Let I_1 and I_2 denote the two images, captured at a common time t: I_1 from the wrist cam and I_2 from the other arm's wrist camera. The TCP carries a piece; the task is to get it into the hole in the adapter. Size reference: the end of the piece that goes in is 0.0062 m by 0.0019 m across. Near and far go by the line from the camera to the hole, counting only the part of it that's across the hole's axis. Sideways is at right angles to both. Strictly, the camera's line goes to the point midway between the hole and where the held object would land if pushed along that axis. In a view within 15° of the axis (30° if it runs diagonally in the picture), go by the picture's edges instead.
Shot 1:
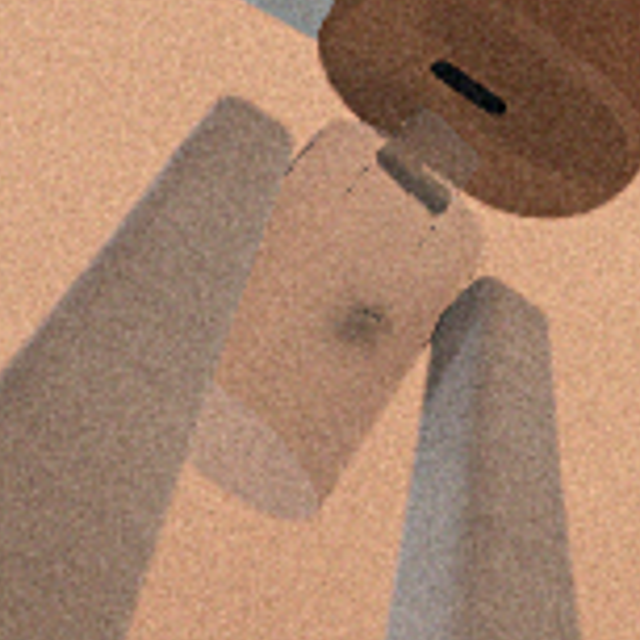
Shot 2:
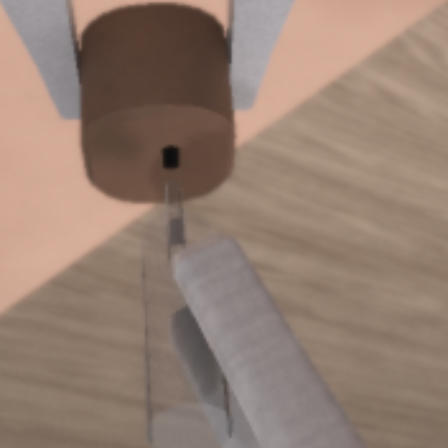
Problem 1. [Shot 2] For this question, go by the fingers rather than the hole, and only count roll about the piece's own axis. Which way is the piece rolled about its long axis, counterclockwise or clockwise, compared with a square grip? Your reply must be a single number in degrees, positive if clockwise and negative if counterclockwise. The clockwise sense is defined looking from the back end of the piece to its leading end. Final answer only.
0.0
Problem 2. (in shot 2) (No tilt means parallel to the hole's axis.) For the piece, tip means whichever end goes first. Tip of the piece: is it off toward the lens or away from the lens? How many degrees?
Away from the lens, 9.2°
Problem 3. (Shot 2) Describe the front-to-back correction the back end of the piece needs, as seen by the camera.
Leaning away from the camera
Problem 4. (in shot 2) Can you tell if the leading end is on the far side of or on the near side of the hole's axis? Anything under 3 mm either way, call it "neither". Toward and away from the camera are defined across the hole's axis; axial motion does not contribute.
neither
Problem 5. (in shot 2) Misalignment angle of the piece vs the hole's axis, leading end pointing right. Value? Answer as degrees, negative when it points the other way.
-0.5
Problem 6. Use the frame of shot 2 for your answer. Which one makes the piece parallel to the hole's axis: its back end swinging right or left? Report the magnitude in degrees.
Left, 0.5 degrees
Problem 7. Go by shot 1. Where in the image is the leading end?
(446, 135)
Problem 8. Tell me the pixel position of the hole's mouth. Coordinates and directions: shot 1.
(469, 88)
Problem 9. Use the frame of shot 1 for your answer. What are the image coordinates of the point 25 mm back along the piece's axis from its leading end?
(262, 380)
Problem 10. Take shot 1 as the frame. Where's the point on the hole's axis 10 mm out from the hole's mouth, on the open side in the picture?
(423, 185)
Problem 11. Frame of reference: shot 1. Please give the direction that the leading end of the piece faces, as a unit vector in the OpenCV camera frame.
[0.38, -0.55, 0.74]
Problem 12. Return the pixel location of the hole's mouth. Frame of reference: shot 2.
(171, 157)
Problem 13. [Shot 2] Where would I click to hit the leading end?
(172, 193)
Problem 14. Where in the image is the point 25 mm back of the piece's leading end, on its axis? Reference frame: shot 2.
(186, 388)
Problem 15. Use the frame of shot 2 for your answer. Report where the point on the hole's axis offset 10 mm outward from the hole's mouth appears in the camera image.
(175, 231)
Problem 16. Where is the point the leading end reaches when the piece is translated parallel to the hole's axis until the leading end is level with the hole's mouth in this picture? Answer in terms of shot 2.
(170, 157)
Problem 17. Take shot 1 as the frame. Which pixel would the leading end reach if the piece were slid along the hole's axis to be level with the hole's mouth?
(468, 88)
